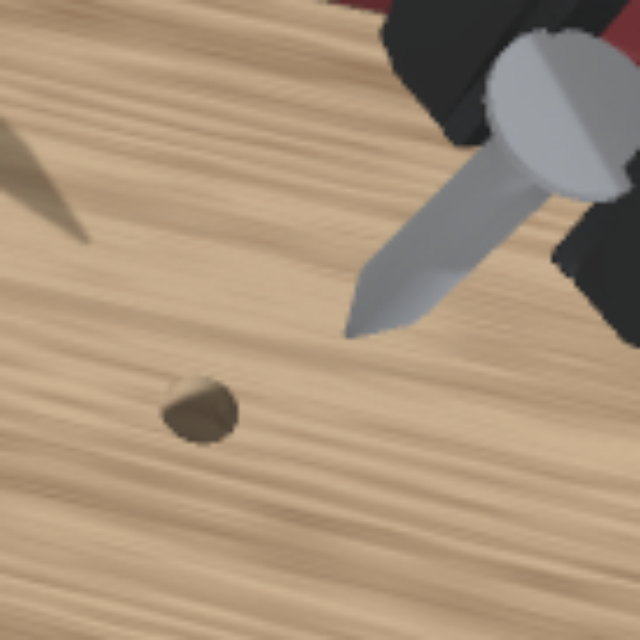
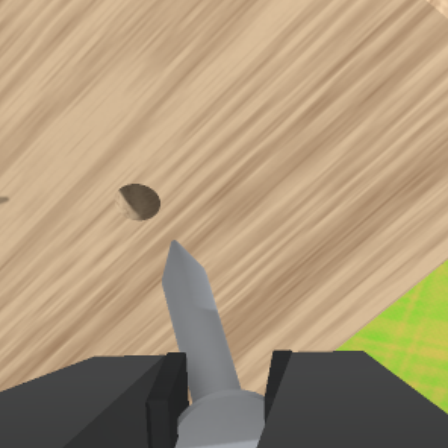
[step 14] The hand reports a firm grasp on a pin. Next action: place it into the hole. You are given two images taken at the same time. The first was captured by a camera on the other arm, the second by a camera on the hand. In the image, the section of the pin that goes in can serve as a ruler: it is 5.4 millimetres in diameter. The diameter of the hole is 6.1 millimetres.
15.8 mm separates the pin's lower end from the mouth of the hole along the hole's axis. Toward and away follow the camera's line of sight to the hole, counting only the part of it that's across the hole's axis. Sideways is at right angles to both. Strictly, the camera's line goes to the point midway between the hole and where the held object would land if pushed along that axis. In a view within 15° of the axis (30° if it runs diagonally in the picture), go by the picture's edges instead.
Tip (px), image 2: [174, 242]
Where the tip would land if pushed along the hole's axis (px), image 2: [182, 165]
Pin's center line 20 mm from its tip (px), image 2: [201, 339]
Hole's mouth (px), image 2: [137, 202]
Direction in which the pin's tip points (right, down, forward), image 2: [-0.26, -0.60, 0.76]
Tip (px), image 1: [349, 334]
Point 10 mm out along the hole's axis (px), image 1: [218, 340]

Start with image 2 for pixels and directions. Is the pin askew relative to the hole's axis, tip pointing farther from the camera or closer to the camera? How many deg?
8.1° farther
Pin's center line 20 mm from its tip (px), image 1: [462, 223]
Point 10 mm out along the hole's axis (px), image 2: [130, 250]
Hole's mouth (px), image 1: [199, 409]

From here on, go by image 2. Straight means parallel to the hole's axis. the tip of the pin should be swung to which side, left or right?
right

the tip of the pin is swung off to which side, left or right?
left

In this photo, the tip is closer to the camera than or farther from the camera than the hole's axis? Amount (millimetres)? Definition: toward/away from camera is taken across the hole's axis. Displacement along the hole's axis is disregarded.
7.1 mm closer

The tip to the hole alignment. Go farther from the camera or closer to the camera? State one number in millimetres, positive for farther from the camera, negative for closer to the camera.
7.1
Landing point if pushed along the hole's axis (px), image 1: [312, 443]
